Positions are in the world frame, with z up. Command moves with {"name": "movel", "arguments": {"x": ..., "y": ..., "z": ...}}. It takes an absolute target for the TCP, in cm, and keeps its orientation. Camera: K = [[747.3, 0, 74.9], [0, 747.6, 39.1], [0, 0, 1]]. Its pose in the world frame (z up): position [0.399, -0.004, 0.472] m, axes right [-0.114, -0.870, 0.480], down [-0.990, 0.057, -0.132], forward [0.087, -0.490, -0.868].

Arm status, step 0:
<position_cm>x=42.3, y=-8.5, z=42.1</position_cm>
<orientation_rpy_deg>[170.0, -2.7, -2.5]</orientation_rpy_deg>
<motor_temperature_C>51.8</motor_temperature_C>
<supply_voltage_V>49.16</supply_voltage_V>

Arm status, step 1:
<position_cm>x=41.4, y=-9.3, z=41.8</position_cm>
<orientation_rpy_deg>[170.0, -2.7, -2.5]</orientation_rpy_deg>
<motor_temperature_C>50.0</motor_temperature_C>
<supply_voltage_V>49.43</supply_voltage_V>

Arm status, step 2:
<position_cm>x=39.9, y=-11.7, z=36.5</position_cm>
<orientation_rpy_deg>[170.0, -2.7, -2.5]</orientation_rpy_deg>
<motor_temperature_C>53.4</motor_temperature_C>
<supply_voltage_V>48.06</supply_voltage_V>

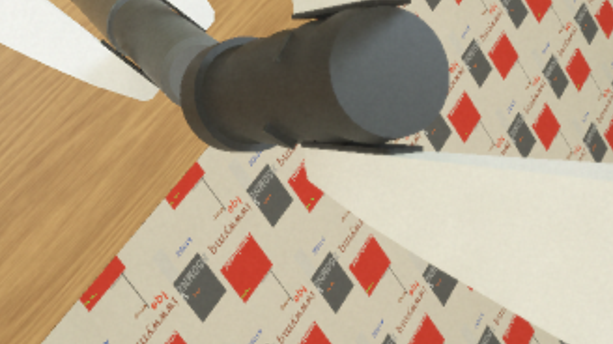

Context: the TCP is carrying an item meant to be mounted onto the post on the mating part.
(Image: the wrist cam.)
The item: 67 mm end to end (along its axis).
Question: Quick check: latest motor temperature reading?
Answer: 53.4 C
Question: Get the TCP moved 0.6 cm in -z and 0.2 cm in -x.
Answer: {"name": "movel", "arguments": {"x": 39.7, "y": -11.7, "z": 35.9}}
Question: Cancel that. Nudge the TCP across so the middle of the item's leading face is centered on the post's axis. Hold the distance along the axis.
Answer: {"name": "movel", "arguments": {"x": 39.7, "y": -11.8, "z": 36.4}}
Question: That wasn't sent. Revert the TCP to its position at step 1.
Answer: {"name": "movel", "arguments": {"x": 41.4, "y": -9.3, "z": 41.8}}
